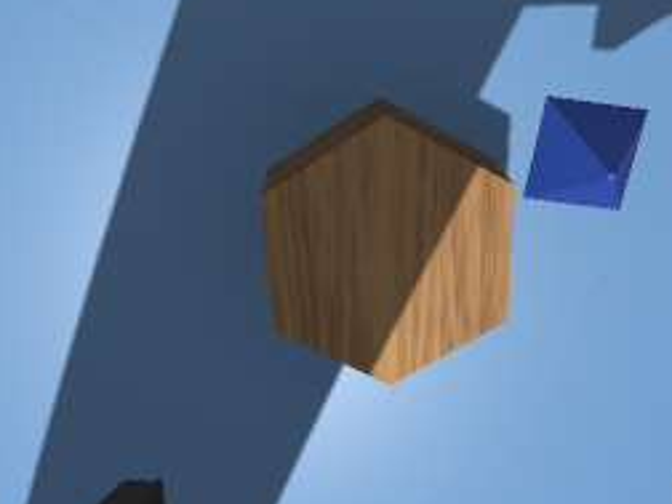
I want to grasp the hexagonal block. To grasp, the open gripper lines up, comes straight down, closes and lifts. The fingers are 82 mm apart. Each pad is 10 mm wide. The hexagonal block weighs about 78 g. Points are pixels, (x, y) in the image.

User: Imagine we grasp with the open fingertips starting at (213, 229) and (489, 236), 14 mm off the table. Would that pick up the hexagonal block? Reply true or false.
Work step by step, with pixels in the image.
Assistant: Way in: a finger hits the hexagonal block at (499, 271).
Answer: false
